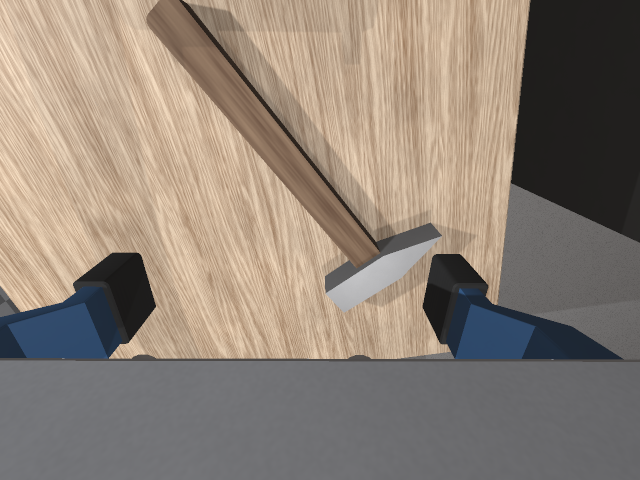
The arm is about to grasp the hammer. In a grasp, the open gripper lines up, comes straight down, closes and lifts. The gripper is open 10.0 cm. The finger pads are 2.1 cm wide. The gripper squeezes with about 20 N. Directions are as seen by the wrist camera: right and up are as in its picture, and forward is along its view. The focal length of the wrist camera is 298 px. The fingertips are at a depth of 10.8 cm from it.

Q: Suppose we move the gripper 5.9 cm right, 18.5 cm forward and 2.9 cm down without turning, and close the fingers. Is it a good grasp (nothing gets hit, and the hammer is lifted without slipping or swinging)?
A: No

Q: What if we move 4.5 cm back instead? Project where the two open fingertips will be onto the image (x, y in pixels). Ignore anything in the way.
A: (28, 310) and (501, 312)

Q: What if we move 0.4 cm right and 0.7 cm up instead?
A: (161, 262) and (438, 264)

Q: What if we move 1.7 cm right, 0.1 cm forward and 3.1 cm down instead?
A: (197, 366) and (471, 367)

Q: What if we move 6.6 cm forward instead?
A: (214, 265) and (386, 266)
